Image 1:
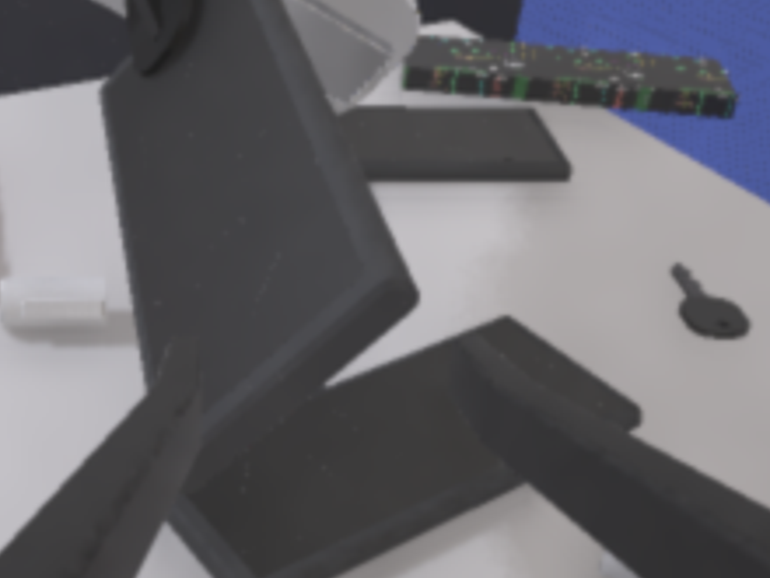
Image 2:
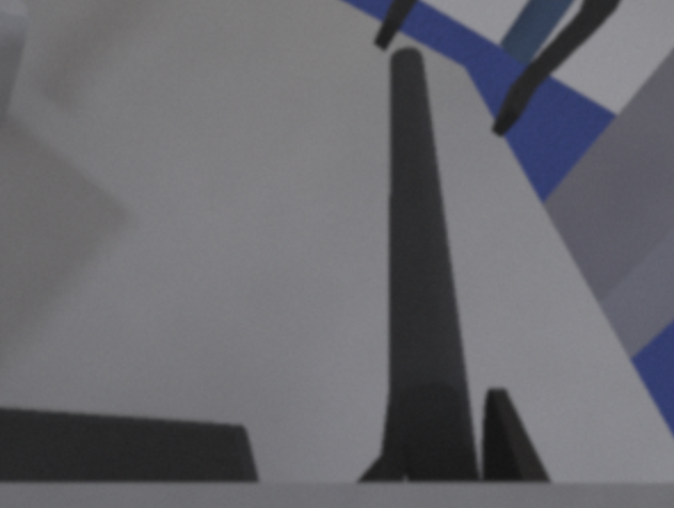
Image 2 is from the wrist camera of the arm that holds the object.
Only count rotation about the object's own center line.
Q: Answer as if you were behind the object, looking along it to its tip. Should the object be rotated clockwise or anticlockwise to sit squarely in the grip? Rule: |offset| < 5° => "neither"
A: Clockwise
